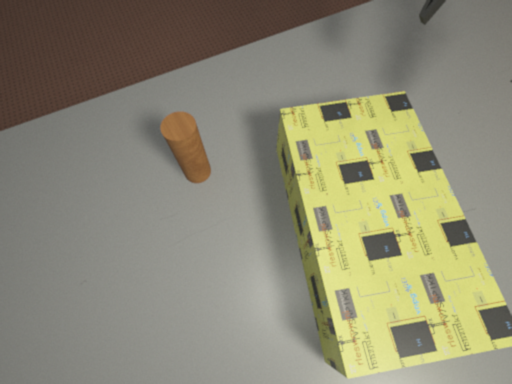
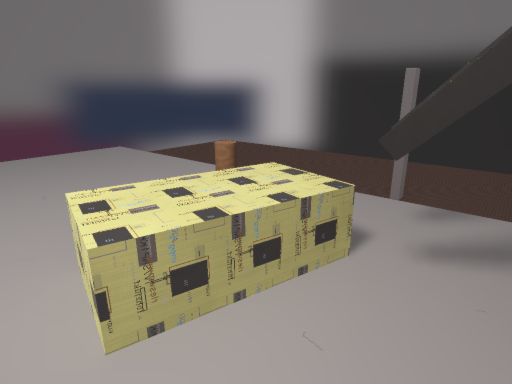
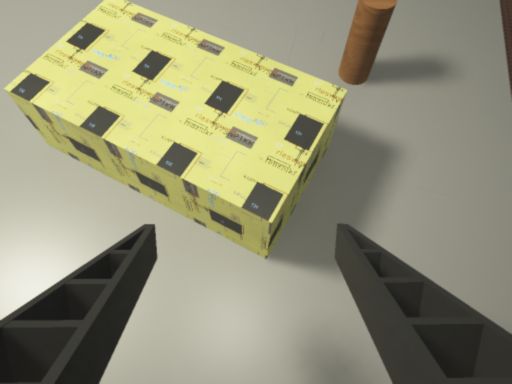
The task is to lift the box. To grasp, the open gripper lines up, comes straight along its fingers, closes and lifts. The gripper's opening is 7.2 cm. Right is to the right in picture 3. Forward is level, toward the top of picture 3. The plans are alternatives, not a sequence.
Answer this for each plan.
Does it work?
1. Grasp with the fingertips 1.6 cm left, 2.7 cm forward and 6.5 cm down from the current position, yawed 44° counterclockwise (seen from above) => No
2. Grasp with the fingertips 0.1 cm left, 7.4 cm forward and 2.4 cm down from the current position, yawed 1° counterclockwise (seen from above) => No
